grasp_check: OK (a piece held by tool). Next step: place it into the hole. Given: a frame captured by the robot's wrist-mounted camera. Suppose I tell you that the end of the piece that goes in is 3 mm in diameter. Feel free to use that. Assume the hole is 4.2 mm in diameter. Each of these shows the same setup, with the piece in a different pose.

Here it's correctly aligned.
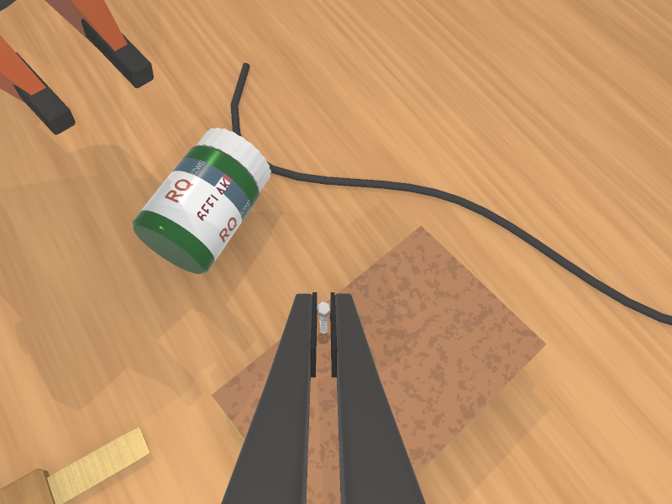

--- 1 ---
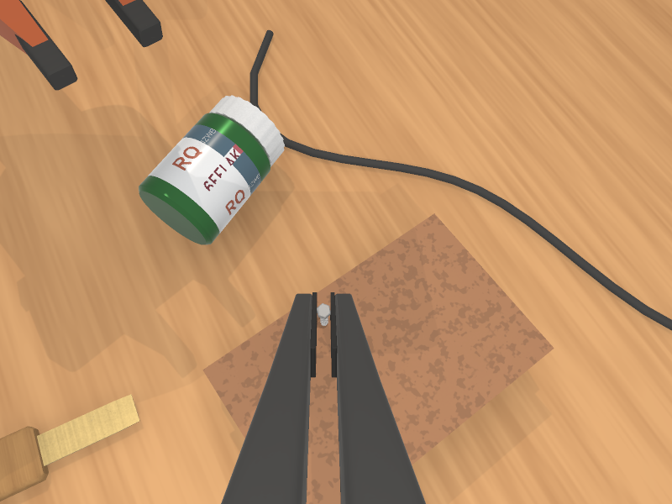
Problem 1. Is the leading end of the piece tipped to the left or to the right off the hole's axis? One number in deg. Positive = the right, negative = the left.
0.5
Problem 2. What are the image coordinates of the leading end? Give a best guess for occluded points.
x=324, y=322
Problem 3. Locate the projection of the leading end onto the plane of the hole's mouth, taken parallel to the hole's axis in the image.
x=324, y=323

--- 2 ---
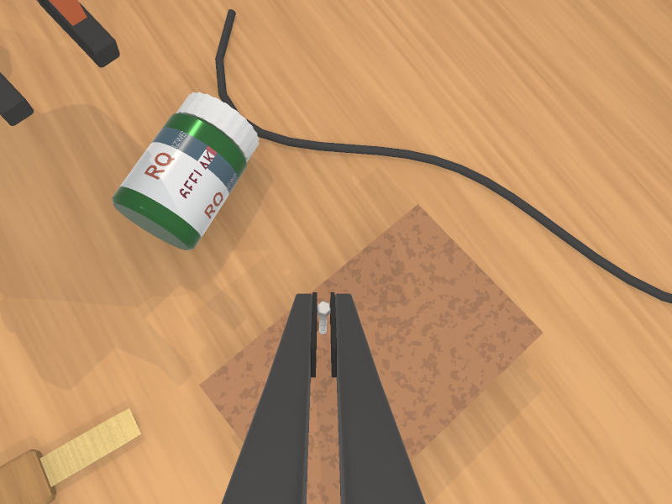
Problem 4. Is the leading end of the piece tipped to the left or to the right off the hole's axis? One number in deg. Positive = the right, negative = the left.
-0.7
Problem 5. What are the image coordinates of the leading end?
x=322, y=331
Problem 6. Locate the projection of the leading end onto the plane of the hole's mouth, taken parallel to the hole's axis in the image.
x=322, y=332

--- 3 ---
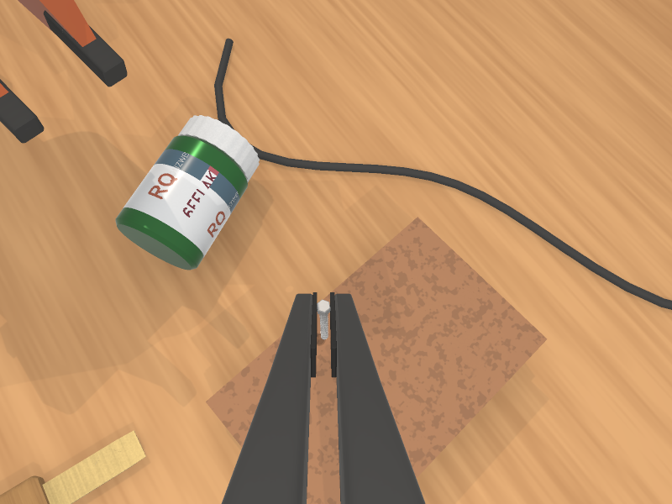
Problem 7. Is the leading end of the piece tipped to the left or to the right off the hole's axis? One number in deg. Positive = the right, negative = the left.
1.1
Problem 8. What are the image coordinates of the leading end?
x=324, y=336
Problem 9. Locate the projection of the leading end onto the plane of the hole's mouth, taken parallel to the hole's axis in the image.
x=324, y=339

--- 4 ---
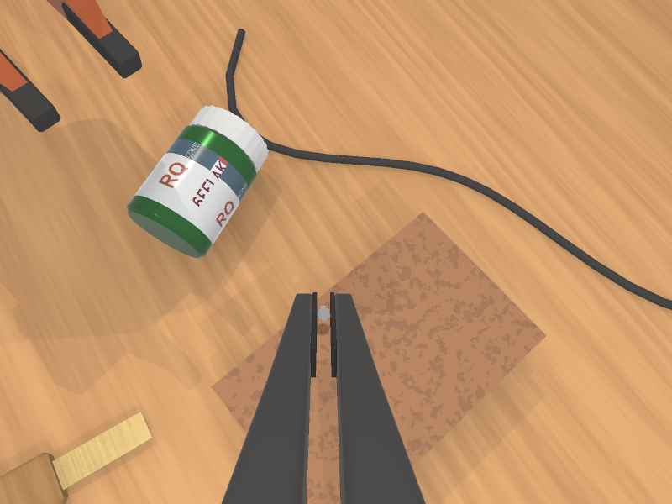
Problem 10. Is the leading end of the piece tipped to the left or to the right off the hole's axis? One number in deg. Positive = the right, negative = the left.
-0.8
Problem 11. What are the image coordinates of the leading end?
x=322, y=309
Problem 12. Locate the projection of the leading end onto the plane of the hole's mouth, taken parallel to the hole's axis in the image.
x=323, y=314

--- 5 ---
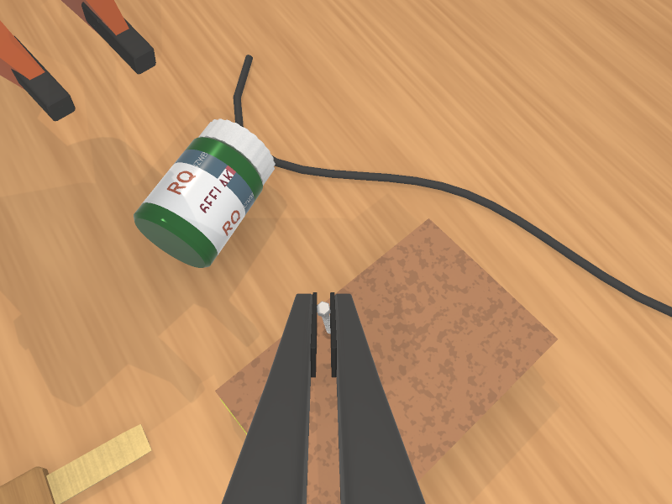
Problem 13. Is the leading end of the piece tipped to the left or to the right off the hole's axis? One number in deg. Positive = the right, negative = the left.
5.8
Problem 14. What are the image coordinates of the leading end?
x=330, y=330
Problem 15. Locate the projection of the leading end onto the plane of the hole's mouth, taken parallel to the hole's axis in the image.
x=329, y=334

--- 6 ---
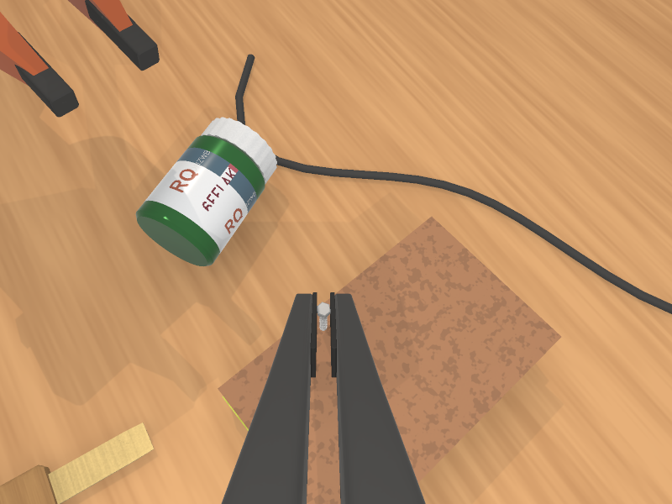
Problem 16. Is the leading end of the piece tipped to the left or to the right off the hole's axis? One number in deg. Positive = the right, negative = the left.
-0.3
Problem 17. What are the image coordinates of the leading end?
x=323, y=327
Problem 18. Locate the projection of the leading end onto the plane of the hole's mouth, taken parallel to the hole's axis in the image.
x=323, y=330

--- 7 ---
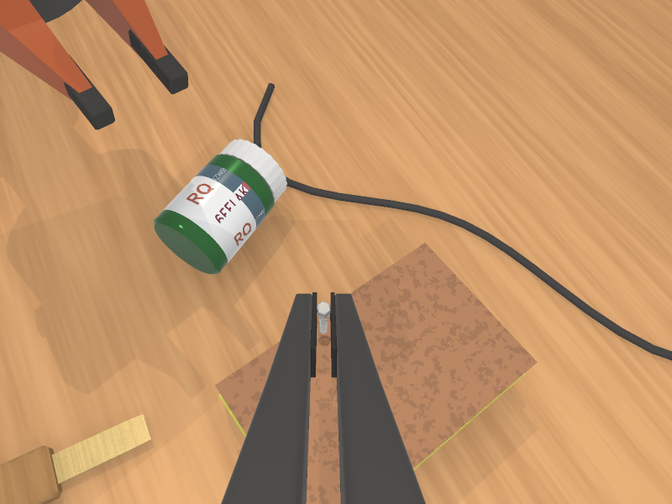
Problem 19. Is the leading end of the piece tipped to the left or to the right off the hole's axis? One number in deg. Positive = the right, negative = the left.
0.9
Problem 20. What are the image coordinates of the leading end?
x=323, y=330
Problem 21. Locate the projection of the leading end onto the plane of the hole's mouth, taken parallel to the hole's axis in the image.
x=322, y=348
